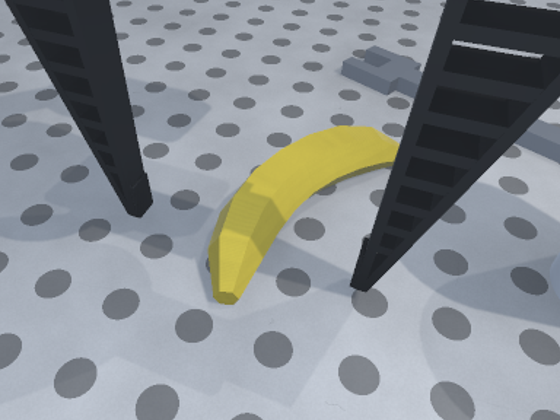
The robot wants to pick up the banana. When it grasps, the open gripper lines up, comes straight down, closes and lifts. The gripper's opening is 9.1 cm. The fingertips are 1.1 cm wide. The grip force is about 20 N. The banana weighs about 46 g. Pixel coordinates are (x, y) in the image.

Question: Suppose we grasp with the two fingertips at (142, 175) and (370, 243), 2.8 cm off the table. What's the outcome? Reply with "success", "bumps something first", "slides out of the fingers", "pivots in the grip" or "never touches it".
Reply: never touches it
